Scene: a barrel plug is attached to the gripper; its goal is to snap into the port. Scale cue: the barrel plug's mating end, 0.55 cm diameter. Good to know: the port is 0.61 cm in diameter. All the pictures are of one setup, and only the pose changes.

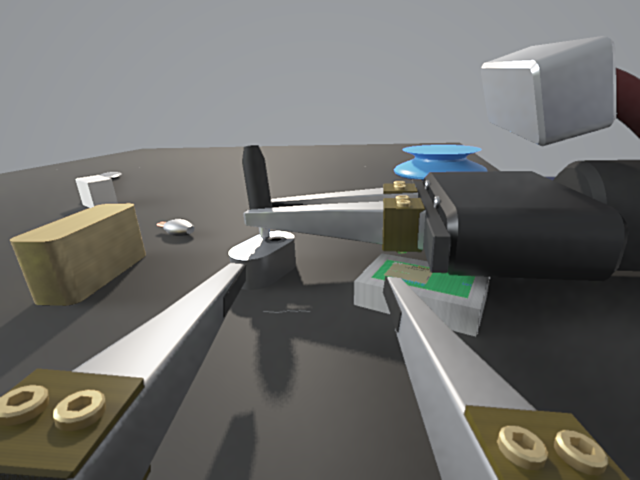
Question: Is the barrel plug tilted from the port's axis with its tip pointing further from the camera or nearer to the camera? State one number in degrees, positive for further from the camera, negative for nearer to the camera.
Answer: -15
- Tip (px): (265,238)
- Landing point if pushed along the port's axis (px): (265,239)
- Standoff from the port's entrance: 0.7 mm

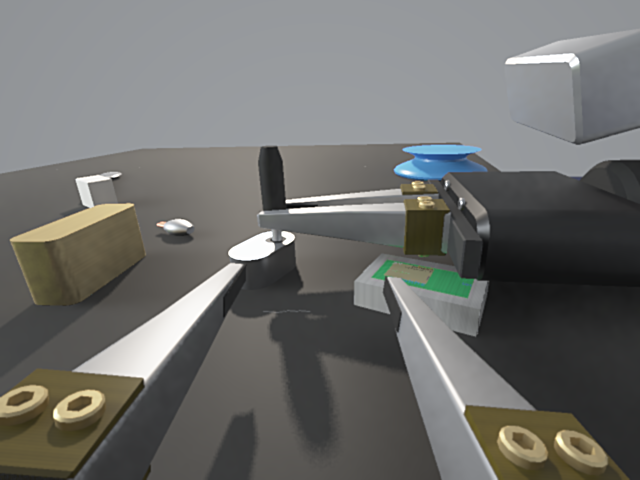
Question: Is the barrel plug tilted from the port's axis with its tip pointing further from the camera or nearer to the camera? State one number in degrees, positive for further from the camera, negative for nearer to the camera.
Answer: 0
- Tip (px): (277,240)
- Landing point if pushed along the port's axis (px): (277,240)
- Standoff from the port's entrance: 0.1 mm

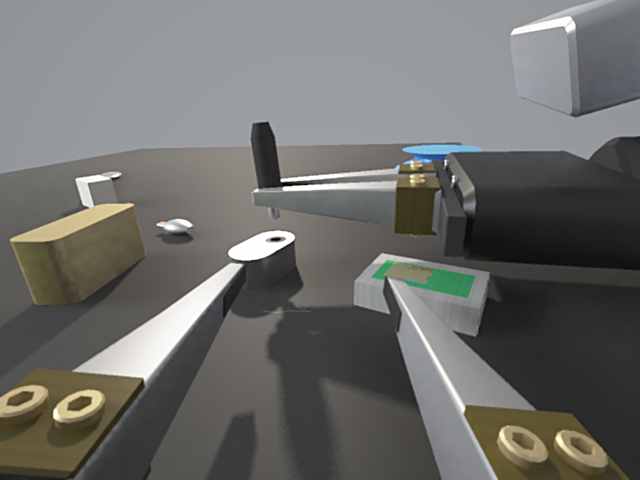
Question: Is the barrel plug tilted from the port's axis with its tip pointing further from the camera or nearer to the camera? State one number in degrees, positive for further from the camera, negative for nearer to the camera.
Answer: -5
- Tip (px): (274,219)
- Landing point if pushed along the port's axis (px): (276,238)
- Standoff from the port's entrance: 10.8 mm

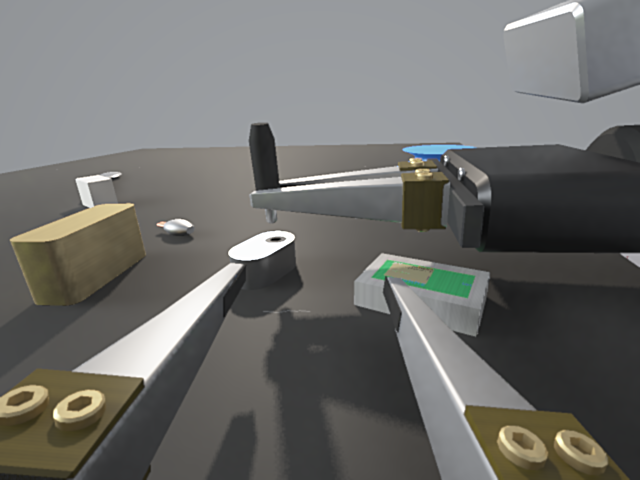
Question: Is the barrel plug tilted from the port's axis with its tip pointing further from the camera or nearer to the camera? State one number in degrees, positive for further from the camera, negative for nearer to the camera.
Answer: 5
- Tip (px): (272,221)
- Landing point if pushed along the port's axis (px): (274,241)
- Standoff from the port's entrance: 10.7 mm

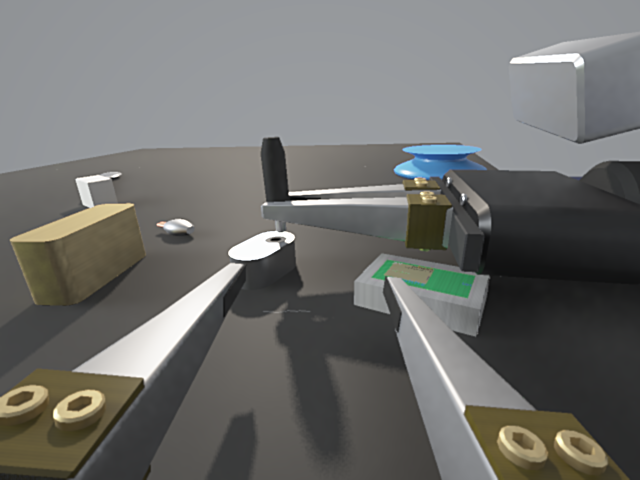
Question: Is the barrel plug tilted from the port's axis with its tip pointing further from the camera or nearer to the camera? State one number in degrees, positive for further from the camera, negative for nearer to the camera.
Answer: -1
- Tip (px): (281,231)
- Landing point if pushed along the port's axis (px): (282,238)
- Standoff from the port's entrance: 3.8 mm

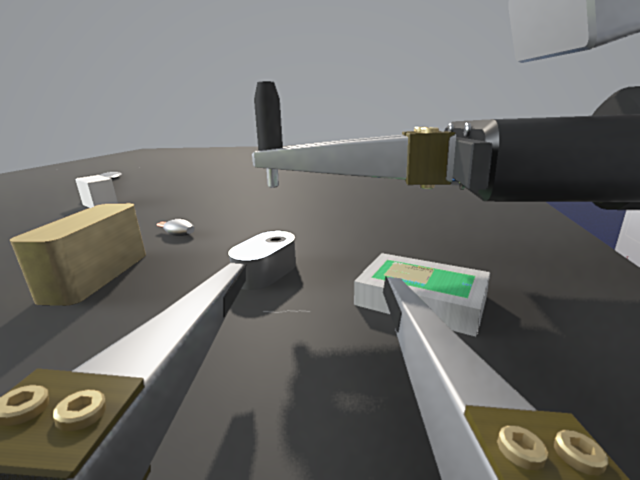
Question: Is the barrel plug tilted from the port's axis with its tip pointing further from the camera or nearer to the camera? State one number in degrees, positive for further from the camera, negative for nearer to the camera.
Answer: -3
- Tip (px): (273,187)
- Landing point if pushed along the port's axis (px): (278,239)
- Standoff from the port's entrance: 27.8 mm

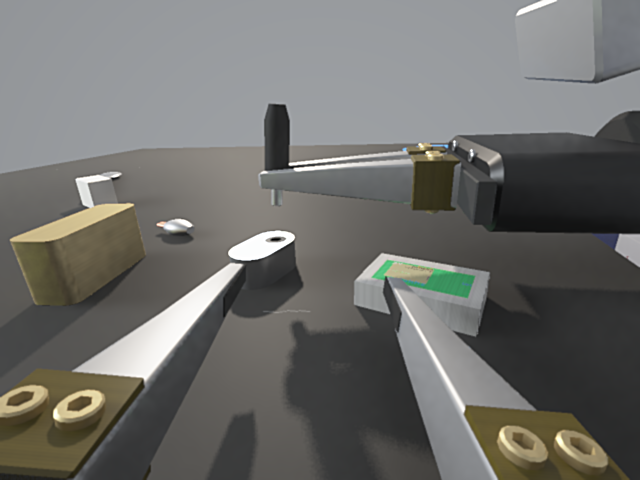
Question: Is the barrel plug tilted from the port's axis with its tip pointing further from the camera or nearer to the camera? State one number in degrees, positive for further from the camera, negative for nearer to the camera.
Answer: 2
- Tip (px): (276,205)
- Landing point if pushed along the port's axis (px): (280,239)
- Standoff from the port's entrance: 18.6 mm

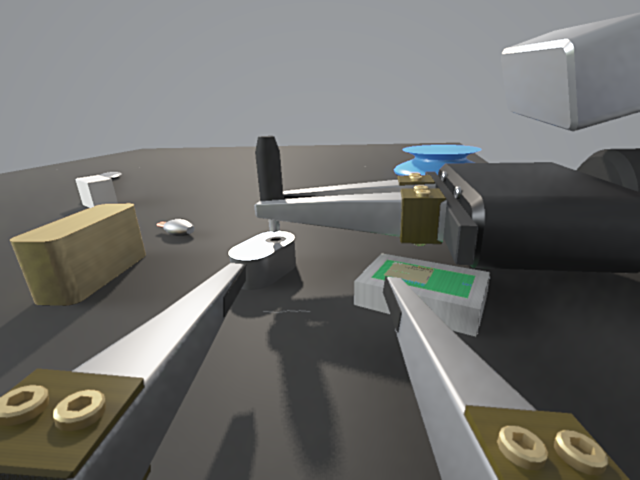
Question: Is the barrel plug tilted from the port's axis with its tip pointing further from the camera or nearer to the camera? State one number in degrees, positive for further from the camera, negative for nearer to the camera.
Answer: 0
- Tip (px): (275,231)
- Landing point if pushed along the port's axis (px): (275,239)
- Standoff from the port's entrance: 4.5 mm
